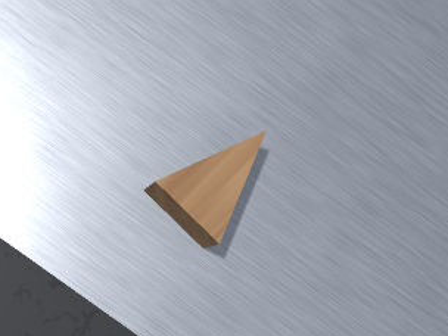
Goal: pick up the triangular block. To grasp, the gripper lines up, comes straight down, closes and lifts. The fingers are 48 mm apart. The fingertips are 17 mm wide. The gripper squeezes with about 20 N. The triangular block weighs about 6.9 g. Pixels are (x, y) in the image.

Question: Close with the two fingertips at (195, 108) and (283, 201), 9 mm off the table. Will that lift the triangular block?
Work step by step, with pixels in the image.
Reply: Way in: clear.
The fingers overlap it by 8 mm from their tips.
Width at the pads: 13 mm
Once gripped, the pads press on it about 20° from head-on.
Weight: about 6.9 g
Center of mass: (205, 189), 17 mm horizontally from the middle of where it's gripped
The pads can hold that.
Answer: Yes.
